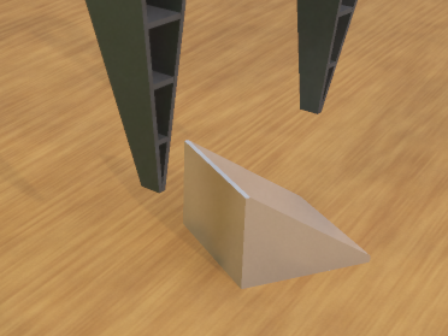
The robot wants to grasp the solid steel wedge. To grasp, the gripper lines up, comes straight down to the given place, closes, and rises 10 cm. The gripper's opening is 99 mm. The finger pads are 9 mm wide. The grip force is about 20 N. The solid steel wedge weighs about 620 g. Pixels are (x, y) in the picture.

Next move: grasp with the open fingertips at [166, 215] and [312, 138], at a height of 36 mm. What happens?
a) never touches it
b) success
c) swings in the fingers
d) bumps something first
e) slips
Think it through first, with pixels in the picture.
Way in: clear.
The fingers overlap it by 4 mm from their tips.
They meet a corner or a slope.
That's too steep for friction to hold.
Answer: e
